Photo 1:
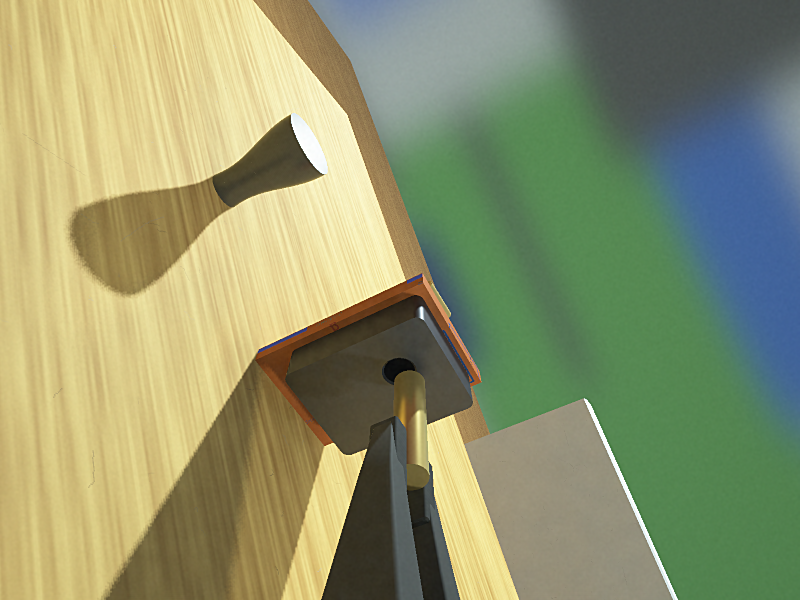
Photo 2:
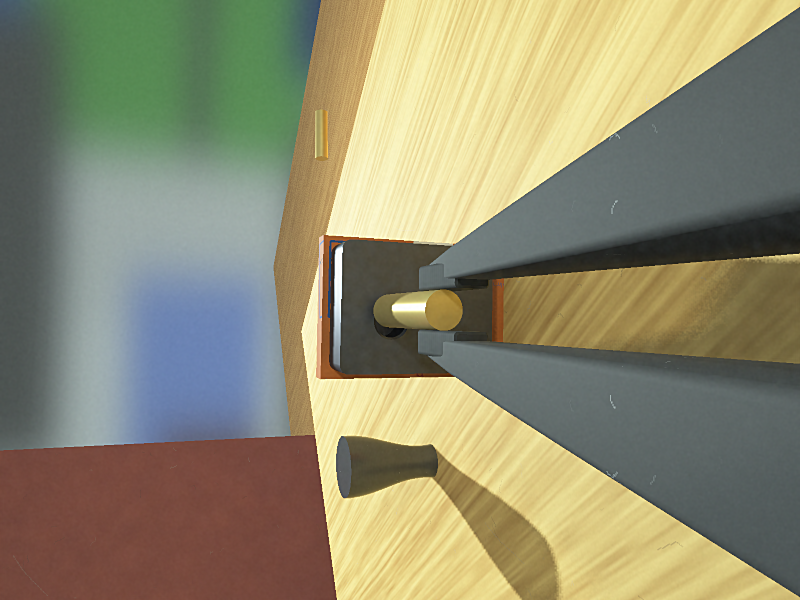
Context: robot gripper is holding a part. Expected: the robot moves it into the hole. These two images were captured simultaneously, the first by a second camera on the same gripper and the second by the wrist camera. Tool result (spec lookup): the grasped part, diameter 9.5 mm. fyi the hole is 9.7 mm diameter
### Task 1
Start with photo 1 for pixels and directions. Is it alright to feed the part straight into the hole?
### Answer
No. Move the part 3.1 mm to the left and 1.8 mm toward the viewer. Then push it straight in.
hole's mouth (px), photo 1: [399, 372]
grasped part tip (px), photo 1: [409, 382]
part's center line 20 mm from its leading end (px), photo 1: [410, 427]
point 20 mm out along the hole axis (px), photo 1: [399, 415]
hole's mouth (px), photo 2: [391, 321]
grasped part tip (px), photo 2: [389, 310]
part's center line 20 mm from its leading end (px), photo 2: [414, 310]
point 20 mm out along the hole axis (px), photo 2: [416, 321]
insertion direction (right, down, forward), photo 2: [-0.34, 0.02, 0.94]
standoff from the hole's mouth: 3.2 mm
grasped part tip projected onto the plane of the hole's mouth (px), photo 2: [385, 310]
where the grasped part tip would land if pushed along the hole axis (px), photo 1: [409, 376]

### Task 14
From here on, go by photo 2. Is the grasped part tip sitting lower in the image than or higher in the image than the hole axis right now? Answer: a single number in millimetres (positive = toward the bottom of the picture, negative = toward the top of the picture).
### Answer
-3.0
